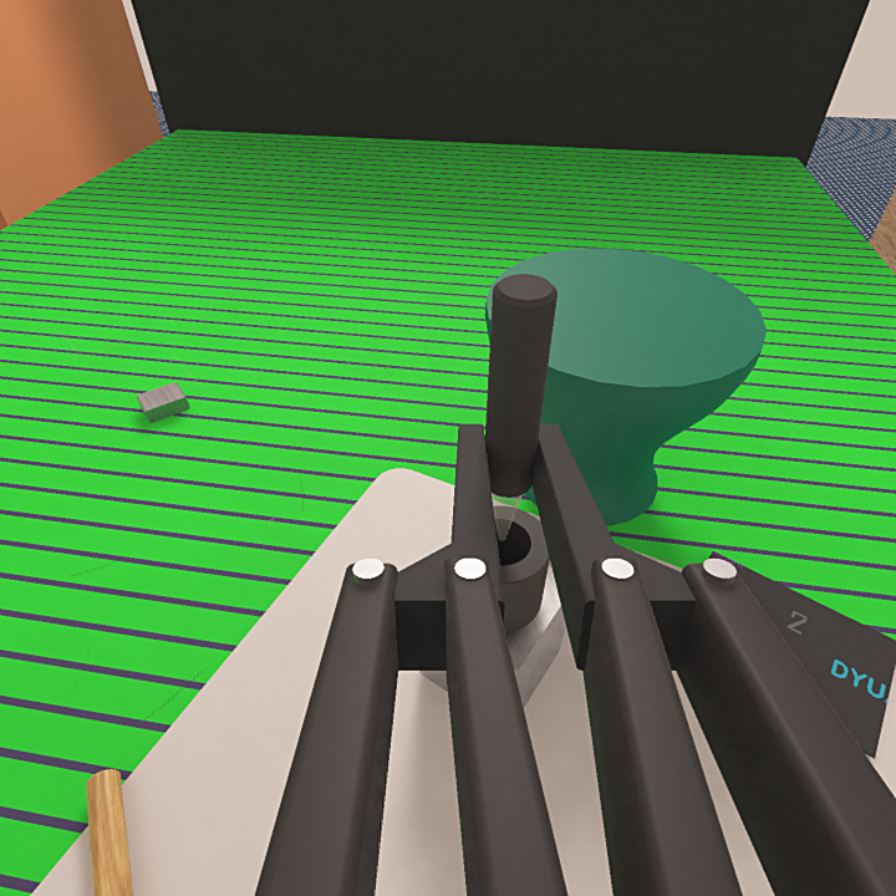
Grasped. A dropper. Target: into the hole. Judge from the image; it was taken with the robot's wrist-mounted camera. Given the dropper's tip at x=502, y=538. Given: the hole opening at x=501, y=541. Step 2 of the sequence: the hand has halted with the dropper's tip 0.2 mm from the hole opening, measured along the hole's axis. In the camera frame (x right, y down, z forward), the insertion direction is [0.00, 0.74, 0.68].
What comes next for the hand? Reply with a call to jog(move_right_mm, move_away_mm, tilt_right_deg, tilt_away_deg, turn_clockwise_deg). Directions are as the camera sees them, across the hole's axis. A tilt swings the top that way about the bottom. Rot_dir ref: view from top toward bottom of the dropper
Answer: jog(0.0, -1.0, 0, 0, 0)
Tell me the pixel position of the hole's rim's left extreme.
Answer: x=472, y=538
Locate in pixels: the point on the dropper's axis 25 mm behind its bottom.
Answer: x=508, y=470
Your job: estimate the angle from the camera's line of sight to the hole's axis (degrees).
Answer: 39
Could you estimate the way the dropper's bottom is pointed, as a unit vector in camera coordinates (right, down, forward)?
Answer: [0.00, 0.74, 0.68]
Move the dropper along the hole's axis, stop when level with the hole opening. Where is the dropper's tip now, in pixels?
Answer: x=502, y=538
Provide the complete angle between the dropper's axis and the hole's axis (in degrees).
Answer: 0
